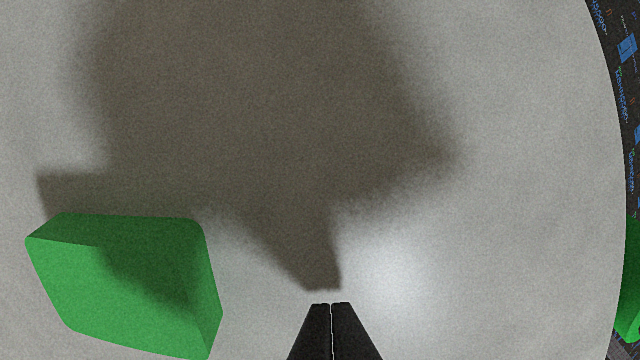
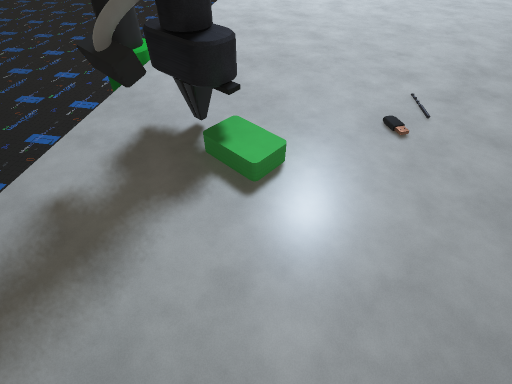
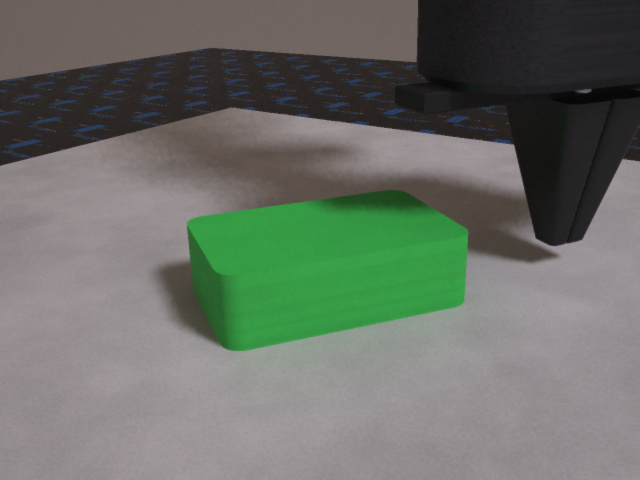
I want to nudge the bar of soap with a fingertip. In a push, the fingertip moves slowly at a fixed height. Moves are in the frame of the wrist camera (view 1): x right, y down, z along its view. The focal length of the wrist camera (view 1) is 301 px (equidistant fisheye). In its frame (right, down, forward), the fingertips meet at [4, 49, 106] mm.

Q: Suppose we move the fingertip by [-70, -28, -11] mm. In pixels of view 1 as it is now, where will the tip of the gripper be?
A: [138, 235]

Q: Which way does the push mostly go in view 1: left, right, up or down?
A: left

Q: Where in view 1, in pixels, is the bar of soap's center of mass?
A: [118, 284]

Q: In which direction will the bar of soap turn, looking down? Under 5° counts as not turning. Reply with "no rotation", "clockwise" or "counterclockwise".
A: counterclockwise
